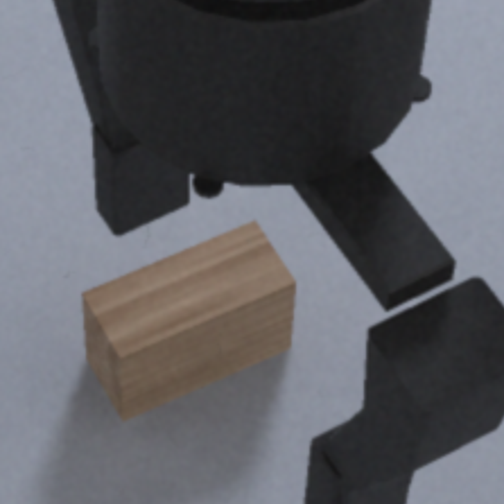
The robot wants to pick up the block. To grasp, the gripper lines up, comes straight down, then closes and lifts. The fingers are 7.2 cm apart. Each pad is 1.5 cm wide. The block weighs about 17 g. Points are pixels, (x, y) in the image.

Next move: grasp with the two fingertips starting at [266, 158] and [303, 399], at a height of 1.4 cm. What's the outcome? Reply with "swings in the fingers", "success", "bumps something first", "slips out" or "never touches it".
slips out
